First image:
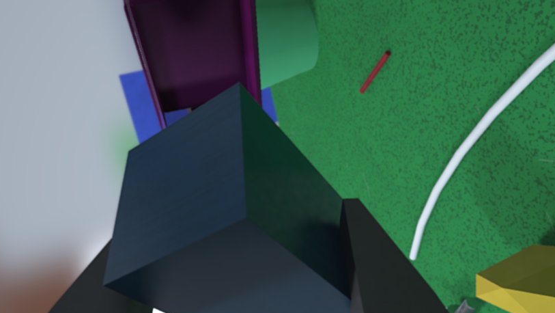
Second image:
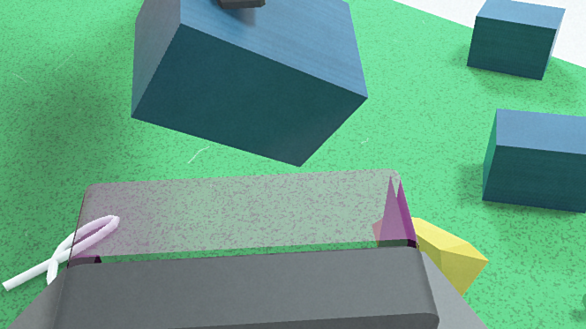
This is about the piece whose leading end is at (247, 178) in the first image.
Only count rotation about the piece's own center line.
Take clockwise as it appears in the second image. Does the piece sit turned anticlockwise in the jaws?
No

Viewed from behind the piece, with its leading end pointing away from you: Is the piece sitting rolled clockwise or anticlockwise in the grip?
Anticlockwise
